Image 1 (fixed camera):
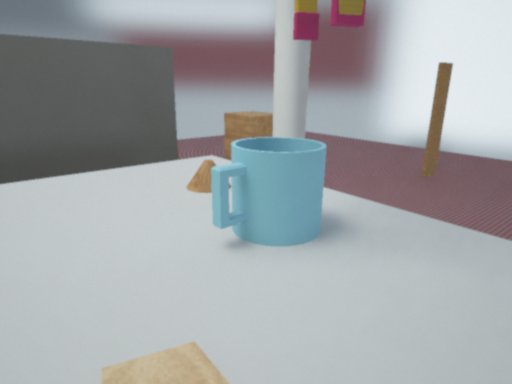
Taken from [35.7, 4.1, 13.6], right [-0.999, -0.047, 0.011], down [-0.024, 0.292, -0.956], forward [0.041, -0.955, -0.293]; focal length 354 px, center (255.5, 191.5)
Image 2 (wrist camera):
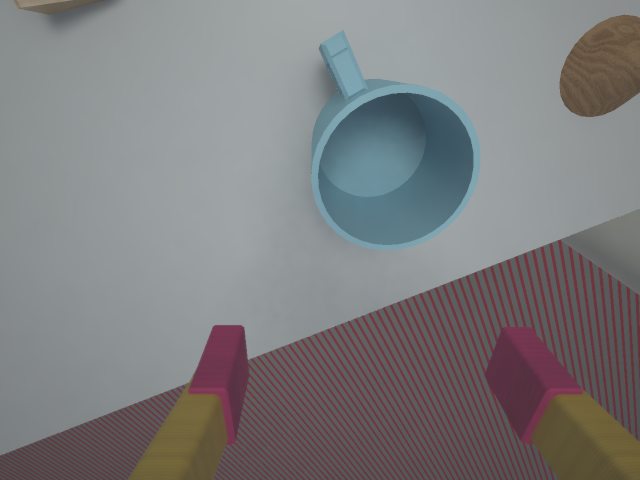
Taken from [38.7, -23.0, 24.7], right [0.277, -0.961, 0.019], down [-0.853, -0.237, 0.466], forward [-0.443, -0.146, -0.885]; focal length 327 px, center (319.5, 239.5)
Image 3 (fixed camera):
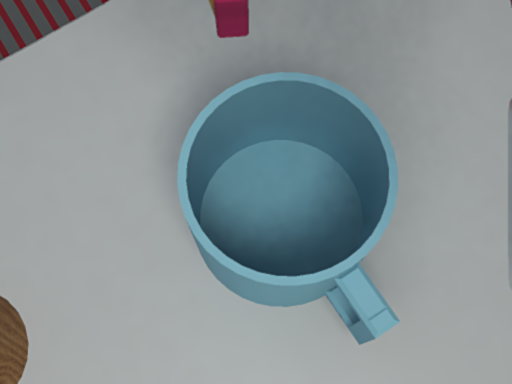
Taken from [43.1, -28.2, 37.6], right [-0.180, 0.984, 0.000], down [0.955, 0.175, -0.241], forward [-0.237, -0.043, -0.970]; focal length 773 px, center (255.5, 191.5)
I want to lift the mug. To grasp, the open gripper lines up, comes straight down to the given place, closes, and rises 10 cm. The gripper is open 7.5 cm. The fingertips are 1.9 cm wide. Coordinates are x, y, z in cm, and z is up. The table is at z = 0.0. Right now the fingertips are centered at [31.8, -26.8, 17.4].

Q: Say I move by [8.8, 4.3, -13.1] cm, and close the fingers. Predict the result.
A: It slips out as the fingers close.

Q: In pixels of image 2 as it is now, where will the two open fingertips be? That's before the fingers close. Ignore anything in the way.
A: [239, 21] and [384, 26]

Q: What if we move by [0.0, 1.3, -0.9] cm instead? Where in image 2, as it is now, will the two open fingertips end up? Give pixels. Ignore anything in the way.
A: [211, 321] and [442, 323]

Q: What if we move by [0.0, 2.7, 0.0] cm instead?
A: [155, 333] and [411, 335]

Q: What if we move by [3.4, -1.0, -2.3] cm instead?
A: [310, 229] and [537, 233]
